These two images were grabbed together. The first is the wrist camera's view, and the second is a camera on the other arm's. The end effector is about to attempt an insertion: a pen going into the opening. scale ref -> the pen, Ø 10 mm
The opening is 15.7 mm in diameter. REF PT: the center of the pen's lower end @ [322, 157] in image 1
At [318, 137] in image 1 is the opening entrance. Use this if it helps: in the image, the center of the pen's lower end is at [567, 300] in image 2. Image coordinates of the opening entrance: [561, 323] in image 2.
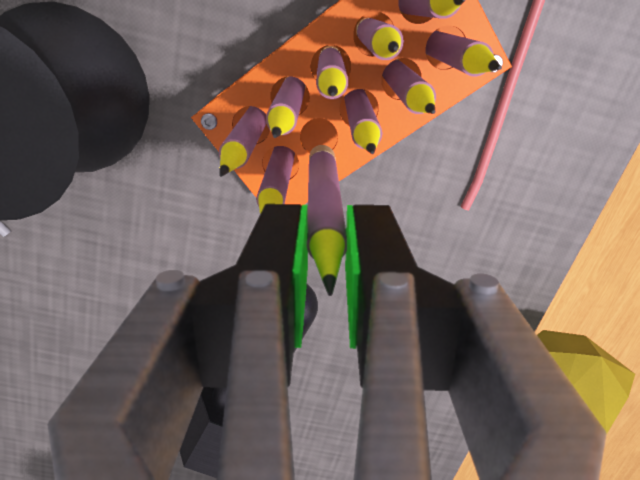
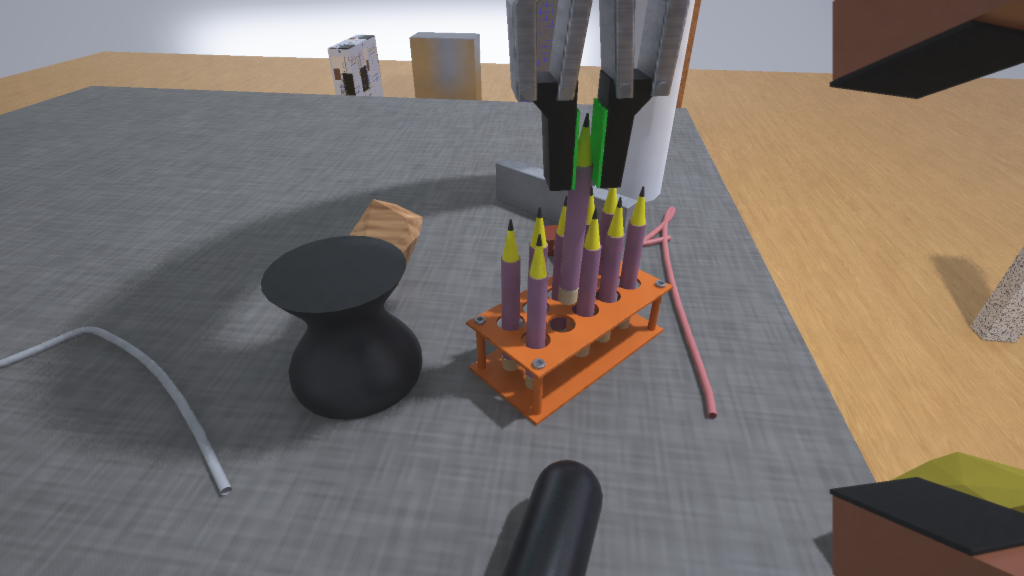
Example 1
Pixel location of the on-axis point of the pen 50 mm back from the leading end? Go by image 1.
[324, 206]
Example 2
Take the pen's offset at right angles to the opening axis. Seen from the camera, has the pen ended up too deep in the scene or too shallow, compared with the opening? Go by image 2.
Too shallow
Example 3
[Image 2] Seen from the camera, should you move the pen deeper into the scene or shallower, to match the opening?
Deeper
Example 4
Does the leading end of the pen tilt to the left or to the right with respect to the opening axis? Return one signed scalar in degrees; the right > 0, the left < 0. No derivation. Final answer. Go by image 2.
-1
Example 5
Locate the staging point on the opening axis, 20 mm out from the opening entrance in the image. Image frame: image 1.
[318, 150]
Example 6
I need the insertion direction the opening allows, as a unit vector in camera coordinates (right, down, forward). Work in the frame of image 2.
[0.00, 0.82, 0.58]
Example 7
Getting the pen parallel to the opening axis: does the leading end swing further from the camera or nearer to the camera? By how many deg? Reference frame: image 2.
further, 1 degree
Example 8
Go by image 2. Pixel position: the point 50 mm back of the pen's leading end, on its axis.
[576, 214]
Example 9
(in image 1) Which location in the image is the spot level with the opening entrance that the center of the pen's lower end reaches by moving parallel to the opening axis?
[322, 144]
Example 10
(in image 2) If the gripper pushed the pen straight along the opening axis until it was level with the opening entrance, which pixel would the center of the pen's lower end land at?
[565, 326]
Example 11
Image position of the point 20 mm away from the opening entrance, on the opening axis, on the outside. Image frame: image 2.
[563, 293]
